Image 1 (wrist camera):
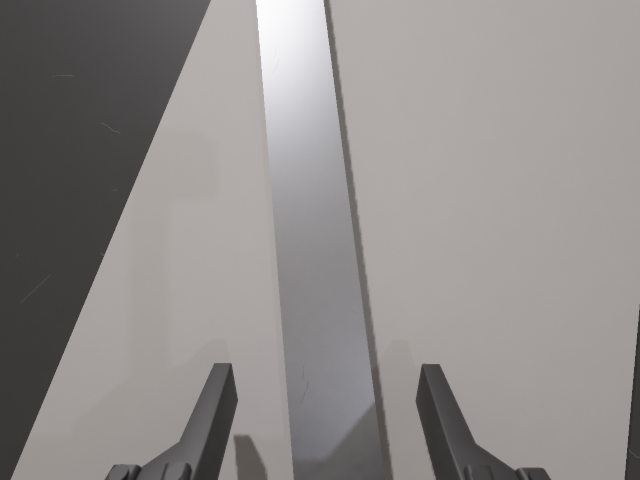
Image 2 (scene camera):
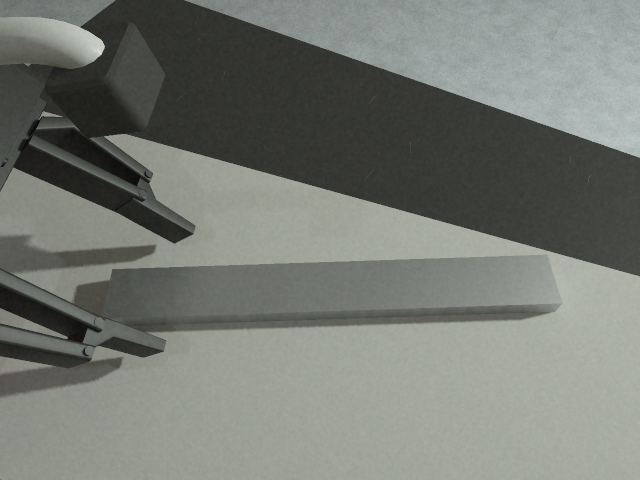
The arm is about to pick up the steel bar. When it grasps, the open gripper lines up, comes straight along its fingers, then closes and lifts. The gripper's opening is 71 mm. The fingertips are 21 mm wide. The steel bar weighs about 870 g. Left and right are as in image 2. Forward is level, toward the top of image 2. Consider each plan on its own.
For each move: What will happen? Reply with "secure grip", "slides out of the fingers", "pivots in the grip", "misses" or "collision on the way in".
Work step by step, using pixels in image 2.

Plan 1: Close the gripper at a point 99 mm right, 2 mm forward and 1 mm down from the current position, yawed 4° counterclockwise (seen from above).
Open fingertips: (333, 340) and (331, 236)
Their height above the table: 12 mm
Way in: clear.
The fingers overlap it by 8 mm from their tips.
Width at the pads: 33 mm
Once gripped, the pads press on it head-on.
Weight: about 870 g
Center of mass: (330, 290)
The pads can hold that.
Answer: secure grip

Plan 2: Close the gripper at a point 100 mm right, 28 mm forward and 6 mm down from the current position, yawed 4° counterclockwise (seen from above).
Open fingertips: (334, 302) and (333, 207)
Their height above the table: 8 mm
Way in: a finger hits the steel bar at (306, 308).
Answer: collision on the way in
